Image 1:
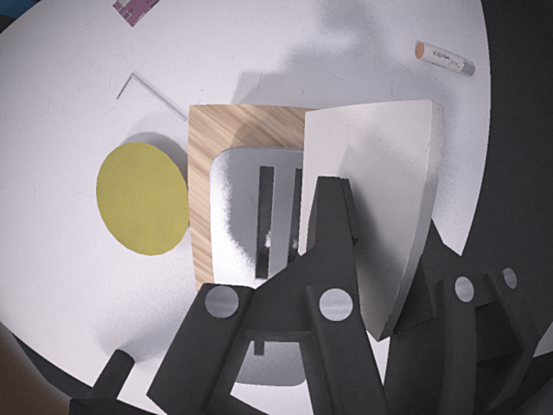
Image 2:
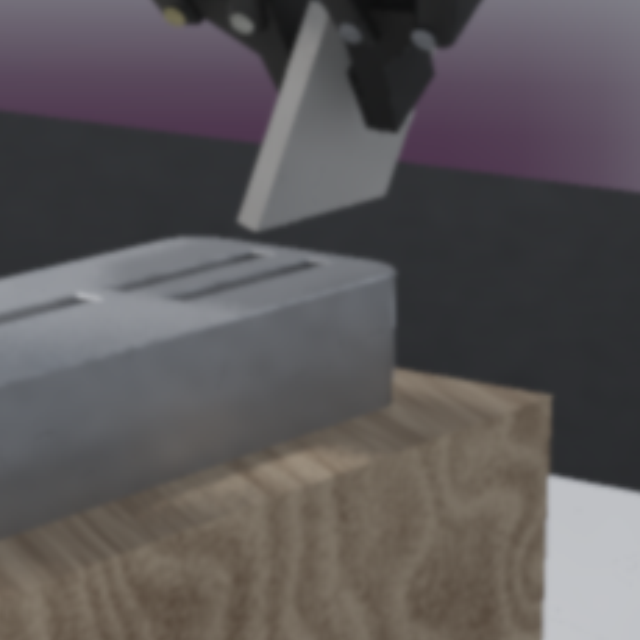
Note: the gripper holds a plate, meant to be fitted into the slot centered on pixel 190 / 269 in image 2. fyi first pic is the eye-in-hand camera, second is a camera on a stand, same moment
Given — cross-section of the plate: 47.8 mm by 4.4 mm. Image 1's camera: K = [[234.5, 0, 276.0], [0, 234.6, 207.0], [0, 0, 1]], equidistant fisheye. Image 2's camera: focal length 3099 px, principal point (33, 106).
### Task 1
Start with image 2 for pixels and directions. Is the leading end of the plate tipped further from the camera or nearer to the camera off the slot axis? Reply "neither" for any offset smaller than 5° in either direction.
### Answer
further
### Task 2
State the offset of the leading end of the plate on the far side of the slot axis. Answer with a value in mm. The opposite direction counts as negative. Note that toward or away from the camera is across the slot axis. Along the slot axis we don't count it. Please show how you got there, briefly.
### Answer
Image 2: leading end at (313, 208), slot at (190, 269)
Image 1: leading end at (307, 186), slot at (263, 228)
Let g be the gap along the axis, d the offset away from image 2's camera, and s the offset to the right in image 2
s ≈ 23.1 mm
In image 2 it looks 12.2 mm out along the axis: 0.98 g + 0.2 d = 12.2
In image 1 it looks -16.0 mm out along the axis: 0.38 g - 0.7 d - 0.6 s = -16.0
Solving: g = 10.6 mm, d = 8.8 mm
Answer: 8.8
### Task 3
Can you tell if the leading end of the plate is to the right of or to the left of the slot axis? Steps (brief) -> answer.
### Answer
Leading end at (313, 208), slot at (190, 269)
Gap along the axis ≈ 10.8 mm
Pushed straight in, it lands at (311, 263)
Its miss has a component of 120.9 px to the right
Scale that way ≈ 5.23 px/mm
Offset = 120.9 / 5.23 = 23.1 mm
Answer: right
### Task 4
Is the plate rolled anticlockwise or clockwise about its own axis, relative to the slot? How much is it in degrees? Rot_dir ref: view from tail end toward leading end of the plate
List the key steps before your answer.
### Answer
Across its leading end, its midline runs from (303, 203) to (322, 213)
Matched to the slot, that would run from (304, 203) to (322, 213)
So it's rolled about 2° anticlockwise
Answer: anticlockwise, 2°
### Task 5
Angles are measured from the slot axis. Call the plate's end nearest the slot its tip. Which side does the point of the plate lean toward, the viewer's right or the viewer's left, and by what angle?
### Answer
The viewer's left, 16°
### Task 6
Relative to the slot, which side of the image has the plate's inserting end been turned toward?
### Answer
Left
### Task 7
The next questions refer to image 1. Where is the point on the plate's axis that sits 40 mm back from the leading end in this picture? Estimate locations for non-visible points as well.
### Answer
(397, 232)
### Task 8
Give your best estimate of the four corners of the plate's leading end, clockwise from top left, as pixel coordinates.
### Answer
(305, 112), (317, 113), (308, 250), (297, 251)
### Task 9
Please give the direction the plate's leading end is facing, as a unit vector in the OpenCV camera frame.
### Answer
[-0.32, -0.29, 0.90]
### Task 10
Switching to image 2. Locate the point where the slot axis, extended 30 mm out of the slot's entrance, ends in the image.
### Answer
(193, 114)
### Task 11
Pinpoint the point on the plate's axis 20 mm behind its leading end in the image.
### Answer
(344, 115)
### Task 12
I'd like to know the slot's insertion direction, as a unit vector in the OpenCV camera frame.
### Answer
[-0.01, 0.99, 0.14]
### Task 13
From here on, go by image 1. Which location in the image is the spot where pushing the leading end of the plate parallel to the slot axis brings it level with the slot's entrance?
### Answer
(304, 180)
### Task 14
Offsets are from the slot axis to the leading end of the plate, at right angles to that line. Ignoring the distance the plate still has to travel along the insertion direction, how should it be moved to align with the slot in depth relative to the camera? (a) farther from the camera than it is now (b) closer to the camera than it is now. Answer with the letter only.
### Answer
a
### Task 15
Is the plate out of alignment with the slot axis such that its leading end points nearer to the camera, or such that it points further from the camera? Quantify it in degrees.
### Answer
nearer, 2°
